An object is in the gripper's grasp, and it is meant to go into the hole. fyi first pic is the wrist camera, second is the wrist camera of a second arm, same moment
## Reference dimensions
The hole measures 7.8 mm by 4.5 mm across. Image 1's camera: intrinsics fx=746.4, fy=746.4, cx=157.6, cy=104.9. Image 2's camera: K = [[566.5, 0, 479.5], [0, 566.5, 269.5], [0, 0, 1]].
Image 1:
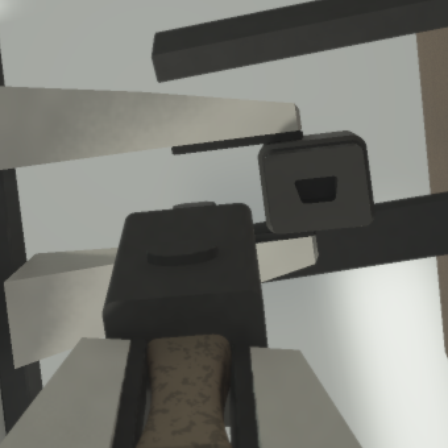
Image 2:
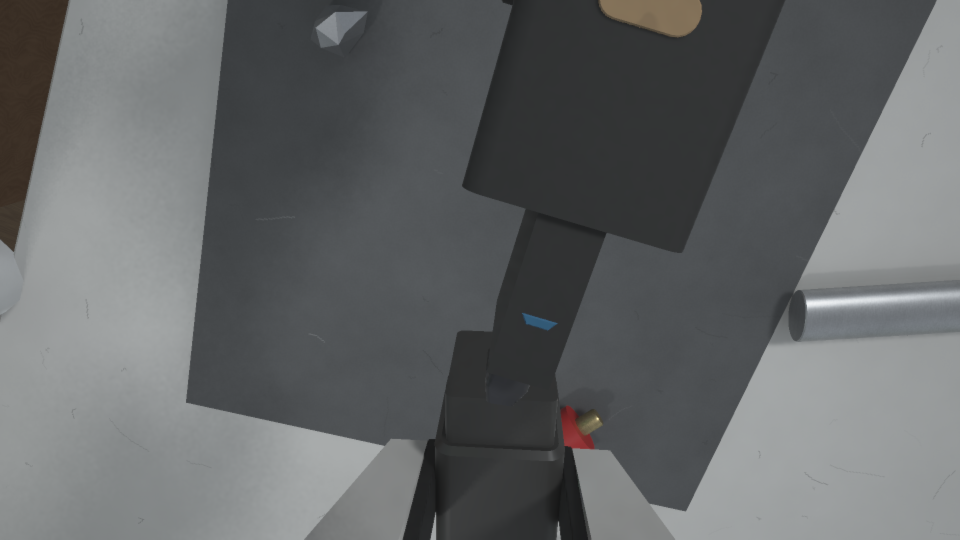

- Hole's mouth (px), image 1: x=317, y=190
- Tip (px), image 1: x=195, y=209
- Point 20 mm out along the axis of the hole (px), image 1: x=321, y=206
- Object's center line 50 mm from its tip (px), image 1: x=188, y=384
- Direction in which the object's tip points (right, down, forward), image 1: [0.06, -0.25, 0.97]
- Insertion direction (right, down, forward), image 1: [0.18, -0.01, 0.98]
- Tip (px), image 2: x=500, y=393
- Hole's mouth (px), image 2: x=502, y=362
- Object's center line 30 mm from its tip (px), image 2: x=601, y=94
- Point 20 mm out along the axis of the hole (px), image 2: x=507, y=228
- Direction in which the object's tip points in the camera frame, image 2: [-0.27, 0.91, 0.31]
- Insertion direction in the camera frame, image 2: [-0.02, 0.92, 0.38]
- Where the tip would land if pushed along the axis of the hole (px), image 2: x=497, y=467
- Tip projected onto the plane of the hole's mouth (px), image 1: x=201, y=201
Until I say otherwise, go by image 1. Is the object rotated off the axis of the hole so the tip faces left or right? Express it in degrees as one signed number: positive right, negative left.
-6
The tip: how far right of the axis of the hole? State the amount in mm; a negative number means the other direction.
-21
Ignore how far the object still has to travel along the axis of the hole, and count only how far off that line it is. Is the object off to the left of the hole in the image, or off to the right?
It's off to the left.
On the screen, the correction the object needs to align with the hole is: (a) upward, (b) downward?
(a) upward
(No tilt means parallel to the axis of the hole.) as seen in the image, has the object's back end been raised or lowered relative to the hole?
it's been lowered.
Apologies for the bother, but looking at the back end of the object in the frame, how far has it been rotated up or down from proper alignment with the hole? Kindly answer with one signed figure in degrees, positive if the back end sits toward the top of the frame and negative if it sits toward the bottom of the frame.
-14°
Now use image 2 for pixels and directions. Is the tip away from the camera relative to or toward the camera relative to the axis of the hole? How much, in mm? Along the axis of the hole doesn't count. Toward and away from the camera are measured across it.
Toward, 21 mm
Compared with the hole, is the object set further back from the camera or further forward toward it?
Further forward
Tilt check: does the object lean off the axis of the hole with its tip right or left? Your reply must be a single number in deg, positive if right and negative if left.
-15
